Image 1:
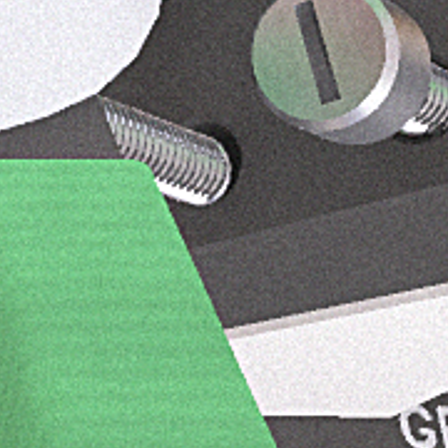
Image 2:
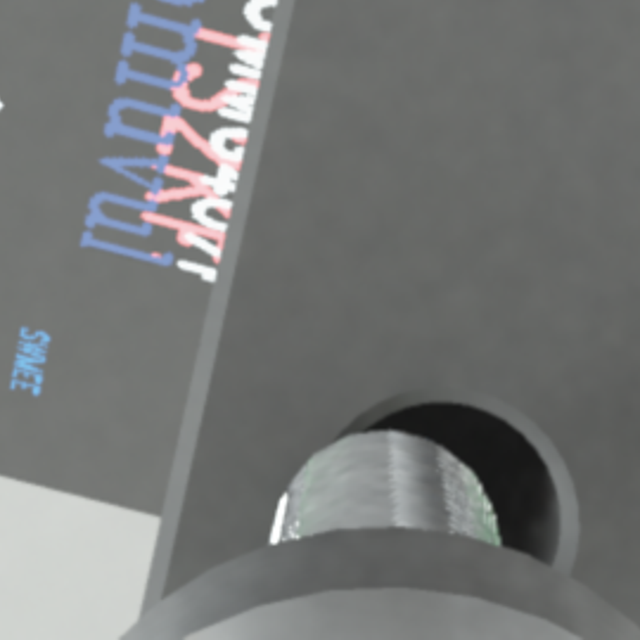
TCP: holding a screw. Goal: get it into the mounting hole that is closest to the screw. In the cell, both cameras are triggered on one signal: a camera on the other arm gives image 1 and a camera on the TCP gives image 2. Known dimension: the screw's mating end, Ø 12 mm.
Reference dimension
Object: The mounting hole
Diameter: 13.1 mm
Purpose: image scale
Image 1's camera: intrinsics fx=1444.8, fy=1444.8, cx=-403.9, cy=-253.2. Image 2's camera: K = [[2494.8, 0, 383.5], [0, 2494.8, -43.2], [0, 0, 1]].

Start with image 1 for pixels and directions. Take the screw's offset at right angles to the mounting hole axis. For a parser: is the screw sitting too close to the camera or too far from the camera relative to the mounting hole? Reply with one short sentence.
It is too close to the camera.
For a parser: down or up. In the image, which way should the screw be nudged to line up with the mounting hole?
up
